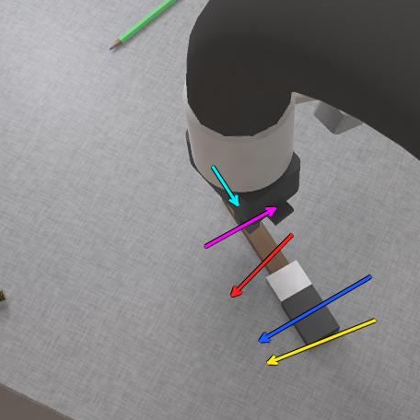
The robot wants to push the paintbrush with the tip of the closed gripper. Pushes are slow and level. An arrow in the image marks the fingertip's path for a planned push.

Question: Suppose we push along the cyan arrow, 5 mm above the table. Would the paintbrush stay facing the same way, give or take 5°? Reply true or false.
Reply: true
